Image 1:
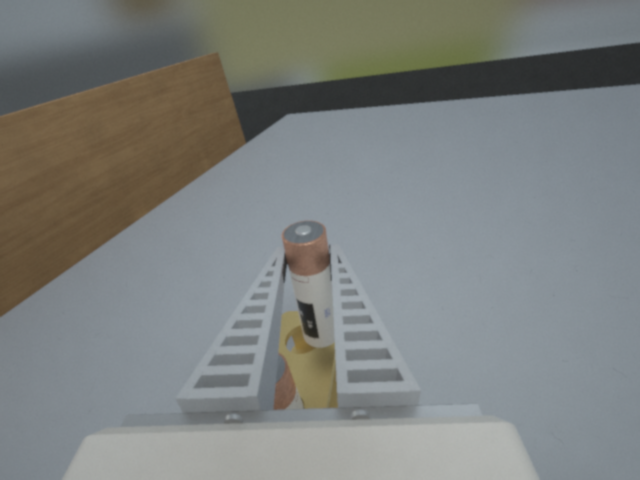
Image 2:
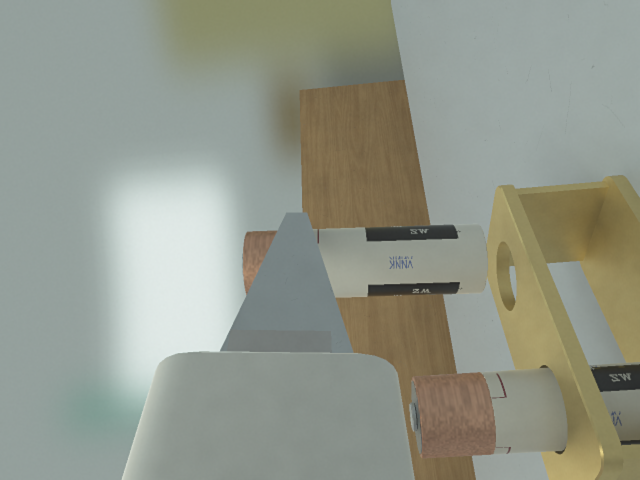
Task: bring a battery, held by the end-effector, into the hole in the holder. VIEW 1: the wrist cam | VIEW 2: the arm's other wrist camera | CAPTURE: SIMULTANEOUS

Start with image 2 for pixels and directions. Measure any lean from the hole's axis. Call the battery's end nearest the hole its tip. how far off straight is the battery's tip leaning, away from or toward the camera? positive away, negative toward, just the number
+2°
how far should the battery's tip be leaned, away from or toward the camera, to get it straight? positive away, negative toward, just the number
-2°
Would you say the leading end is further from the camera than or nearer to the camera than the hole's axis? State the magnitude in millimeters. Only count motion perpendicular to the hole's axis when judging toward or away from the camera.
14.2 mm nearer
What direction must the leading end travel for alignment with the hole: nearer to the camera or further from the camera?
Further
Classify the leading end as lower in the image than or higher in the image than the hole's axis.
Higher
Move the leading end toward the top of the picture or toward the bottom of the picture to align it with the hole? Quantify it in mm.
6.1 mm down
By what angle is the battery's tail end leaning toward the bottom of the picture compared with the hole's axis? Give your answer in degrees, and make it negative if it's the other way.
-3
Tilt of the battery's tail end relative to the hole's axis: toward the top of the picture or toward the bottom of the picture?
Up
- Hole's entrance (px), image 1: (302, 338)
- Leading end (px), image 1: (321, 333)
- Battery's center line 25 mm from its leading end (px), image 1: (316, 301)
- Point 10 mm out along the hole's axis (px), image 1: (299, 327)
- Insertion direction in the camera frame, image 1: [0.18, 0.82, 0.55]
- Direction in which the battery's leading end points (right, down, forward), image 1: [0.12, 0.82, 0.55]
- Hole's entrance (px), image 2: (505, 275)
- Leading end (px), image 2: (479, 258)
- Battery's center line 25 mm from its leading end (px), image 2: (395, 261)
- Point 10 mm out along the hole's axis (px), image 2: (474, 278)
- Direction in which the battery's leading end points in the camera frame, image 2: [1.00, -0.03, -0.03]
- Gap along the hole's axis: 11.1 mm
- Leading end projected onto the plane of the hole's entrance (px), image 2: (516, 255)
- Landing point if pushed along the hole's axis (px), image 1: (324, 345)
